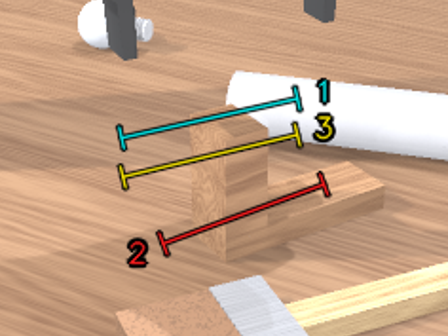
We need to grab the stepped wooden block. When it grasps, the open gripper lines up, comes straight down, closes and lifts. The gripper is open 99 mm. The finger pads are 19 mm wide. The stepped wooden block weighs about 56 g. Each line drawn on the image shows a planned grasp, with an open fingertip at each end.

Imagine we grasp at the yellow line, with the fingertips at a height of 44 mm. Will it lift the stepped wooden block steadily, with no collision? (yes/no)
yes
